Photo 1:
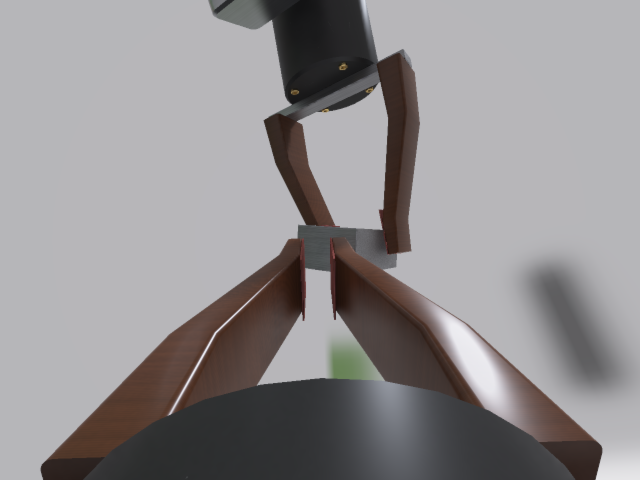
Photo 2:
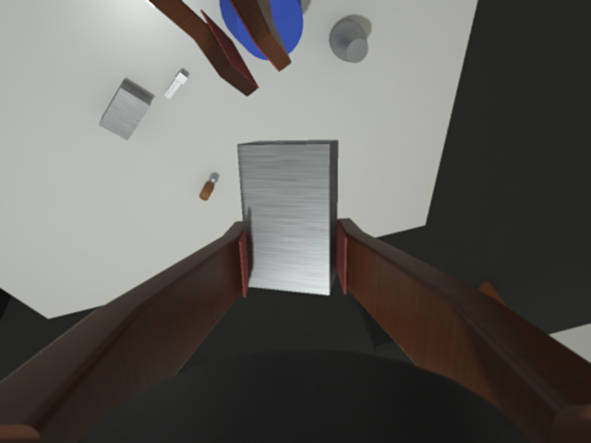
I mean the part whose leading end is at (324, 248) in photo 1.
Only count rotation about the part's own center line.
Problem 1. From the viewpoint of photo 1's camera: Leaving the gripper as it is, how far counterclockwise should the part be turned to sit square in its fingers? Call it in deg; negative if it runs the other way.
16
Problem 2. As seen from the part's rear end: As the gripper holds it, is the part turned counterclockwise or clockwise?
Counterclockwise
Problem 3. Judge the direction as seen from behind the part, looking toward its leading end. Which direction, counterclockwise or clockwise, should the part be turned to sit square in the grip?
Clockwise
